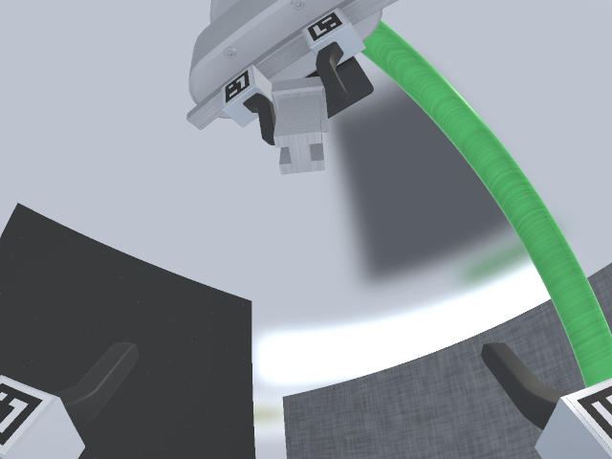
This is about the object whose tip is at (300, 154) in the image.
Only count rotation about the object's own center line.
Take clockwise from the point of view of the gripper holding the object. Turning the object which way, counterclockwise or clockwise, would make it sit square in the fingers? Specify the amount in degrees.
27.7° clockwise
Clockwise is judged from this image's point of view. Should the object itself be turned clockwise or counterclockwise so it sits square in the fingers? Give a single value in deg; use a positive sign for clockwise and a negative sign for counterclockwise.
-27.7
